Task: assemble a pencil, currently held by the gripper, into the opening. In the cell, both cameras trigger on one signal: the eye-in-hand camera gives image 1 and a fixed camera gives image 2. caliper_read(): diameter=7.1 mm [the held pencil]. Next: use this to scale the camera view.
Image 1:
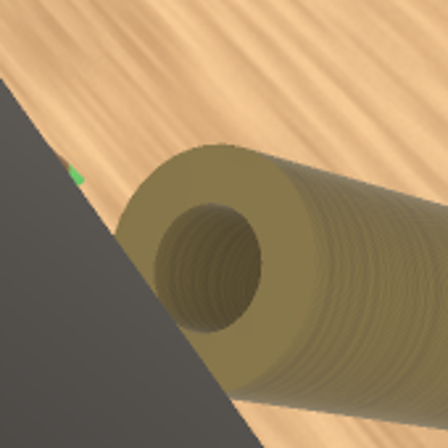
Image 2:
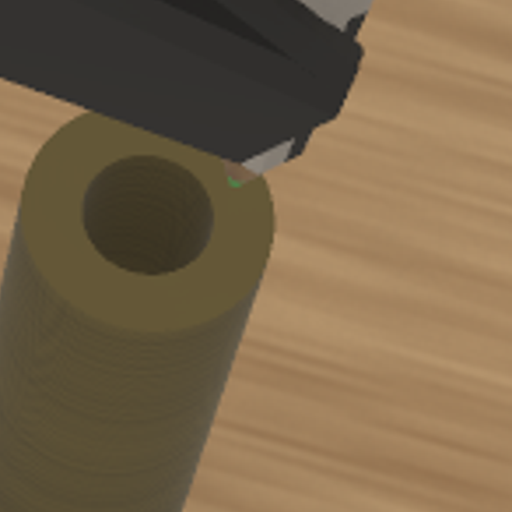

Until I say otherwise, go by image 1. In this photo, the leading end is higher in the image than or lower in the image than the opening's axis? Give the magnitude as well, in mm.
4.2 mm higher
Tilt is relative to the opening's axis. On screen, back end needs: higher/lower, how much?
Lower, 4°
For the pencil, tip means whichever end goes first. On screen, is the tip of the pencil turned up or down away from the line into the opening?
down
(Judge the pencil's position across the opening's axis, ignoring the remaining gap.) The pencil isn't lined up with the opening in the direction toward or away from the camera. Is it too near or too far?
Too far
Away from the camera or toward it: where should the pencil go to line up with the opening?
Toward it
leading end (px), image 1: (80, 180)
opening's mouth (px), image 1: (206, 267)
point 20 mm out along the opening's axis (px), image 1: (29, 230)
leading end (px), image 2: (234, 182)
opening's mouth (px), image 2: (147, 214)
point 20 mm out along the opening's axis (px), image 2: (183, 88)
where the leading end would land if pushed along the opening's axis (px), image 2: (211, 254)
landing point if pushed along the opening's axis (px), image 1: (180, 205)
